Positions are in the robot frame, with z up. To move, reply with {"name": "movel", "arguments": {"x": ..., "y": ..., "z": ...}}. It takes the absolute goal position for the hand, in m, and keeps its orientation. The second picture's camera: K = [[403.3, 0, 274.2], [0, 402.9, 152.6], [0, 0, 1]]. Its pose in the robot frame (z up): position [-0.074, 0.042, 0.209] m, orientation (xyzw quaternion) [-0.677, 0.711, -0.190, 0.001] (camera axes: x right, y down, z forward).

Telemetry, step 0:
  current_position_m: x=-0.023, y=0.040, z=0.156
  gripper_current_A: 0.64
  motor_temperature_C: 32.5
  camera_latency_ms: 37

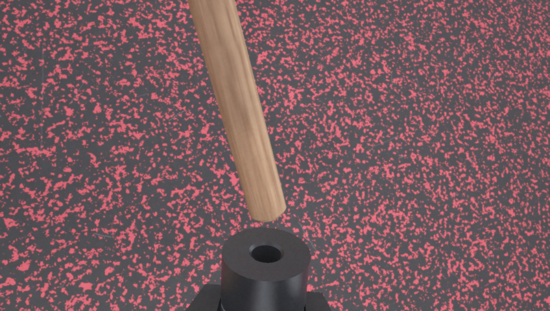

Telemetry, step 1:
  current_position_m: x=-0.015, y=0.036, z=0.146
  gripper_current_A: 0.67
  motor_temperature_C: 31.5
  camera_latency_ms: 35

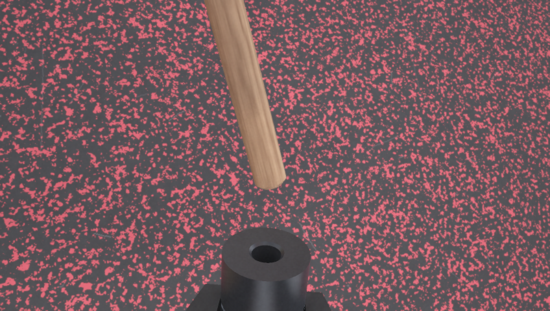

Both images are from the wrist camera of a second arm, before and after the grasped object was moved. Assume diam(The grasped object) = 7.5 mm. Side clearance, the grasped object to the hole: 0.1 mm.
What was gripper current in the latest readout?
0.67 A
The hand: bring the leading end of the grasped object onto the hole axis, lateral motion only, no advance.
{"name": "movel", "arguments": {"x": -0.014, "y": 0.035, "z": 0.144}}
